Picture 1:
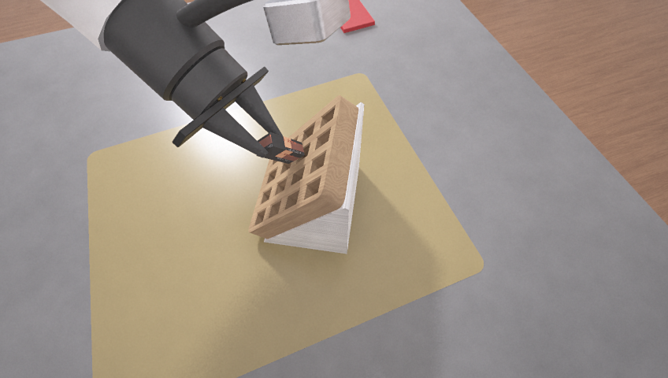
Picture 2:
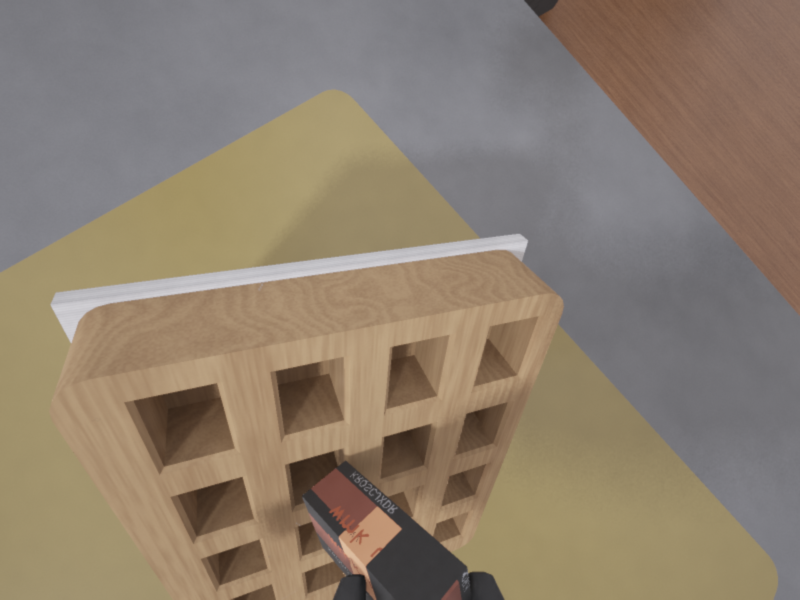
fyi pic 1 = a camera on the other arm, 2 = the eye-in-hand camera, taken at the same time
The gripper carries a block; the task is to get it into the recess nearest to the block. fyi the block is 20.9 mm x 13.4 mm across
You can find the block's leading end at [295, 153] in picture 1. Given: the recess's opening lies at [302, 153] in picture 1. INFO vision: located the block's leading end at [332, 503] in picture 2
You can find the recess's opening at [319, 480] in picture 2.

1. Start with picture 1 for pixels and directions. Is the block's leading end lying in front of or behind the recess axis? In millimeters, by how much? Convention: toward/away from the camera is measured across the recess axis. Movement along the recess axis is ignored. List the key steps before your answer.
Picture 1: tip at [295, 153], recess at [302, 153]
Picture 2: tip at [332, 503], recess at [319, 480]
Let g be the gap along the axis, d the offset away from picture 1's camera, and s the offset downward in picture 1
s ≈ 3.2 mm
In picture 1 it looks 5.6 mm out along the axis: 0.94 g + 0.35 d = 5.6
In picture 2 it looks 1.9 mm across the axis (right is positive): -0.65 d + 0.76 s = 1.9
Solving: g = 5.7 mm, d = 0.8 mm
Answer: behind, 0.8 mm
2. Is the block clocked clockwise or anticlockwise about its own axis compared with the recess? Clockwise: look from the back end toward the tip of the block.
anticlockwise
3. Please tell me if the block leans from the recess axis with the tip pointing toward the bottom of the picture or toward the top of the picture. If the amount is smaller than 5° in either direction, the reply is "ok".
up
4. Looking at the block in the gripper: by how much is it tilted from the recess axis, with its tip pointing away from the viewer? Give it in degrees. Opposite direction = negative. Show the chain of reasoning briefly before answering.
If it were straight, the block would be seen about 71° from end-on
It's seen about 46° from end-on
Its back end leans 71 - 46 = 25° toward the viewer, so its tip points away from the viewer
Answer: +25
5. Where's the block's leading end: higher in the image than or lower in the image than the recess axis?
lower
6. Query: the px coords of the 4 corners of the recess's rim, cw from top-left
[298, 151], [310, 142], [307, 155], [295, 163]
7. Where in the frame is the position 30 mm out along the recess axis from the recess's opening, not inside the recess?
[275, 138]
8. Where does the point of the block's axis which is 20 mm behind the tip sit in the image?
[280, 149]
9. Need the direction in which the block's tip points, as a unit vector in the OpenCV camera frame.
[0.60, 0.12, 0.79]
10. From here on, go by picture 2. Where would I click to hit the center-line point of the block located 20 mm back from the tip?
[382, 554]
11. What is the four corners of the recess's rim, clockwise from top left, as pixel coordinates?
[289, 465], [345, 449], [345, 493], [295, 509]
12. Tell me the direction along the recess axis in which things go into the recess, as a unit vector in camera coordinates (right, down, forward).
[-0.35, -0.58, 0.73]
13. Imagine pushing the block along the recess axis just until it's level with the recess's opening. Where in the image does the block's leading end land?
[327, 483]
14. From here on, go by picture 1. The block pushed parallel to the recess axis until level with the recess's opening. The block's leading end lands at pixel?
[300, 156]
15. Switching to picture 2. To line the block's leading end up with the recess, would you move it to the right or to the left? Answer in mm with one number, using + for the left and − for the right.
+1.9
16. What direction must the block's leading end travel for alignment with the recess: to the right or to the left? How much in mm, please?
left, 1.9 mm
